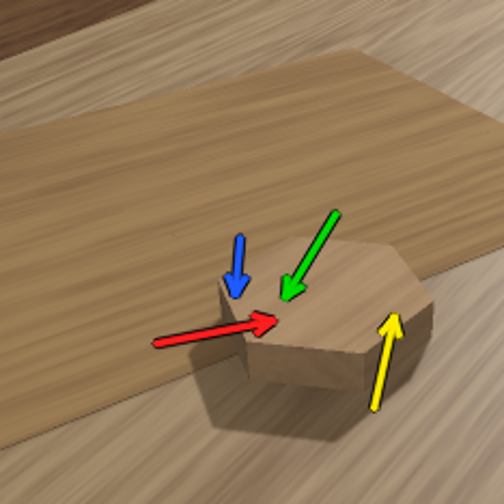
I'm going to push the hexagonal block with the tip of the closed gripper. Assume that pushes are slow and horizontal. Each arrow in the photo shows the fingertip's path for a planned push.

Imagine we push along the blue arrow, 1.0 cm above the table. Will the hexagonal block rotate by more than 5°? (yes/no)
yes
